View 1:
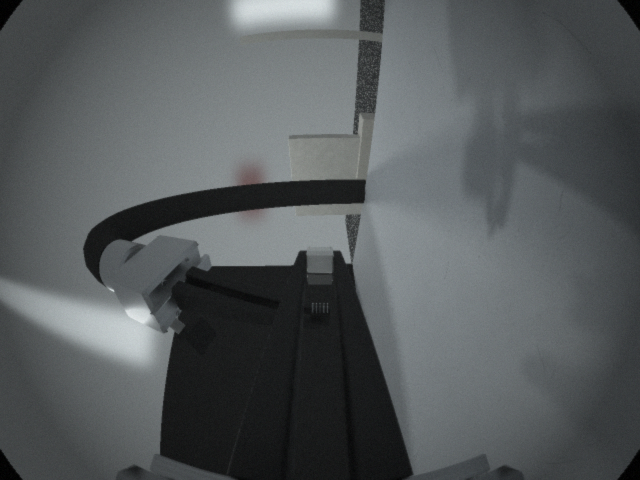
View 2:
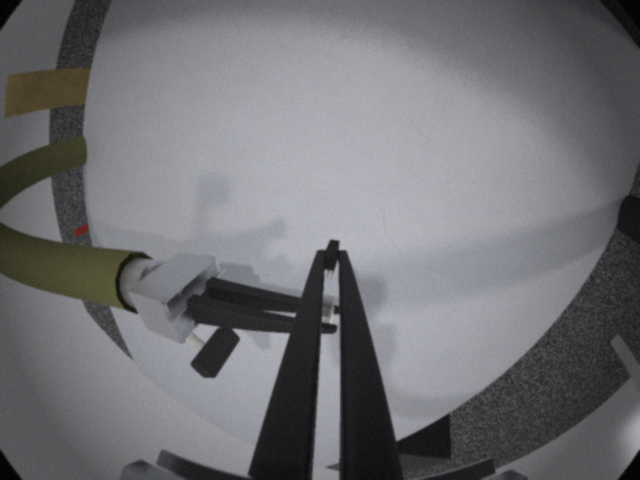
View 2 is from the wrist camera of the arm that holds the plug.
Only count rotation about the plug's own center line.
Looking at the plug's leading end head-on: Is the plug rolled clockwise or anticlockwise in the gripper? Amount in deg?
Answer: 10° anticlockwise

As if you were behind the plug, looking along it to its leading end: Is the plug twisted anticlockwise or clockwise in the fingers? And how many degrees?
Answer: 10° clockwise

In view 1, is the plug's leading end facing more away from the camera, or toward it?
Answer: Toward
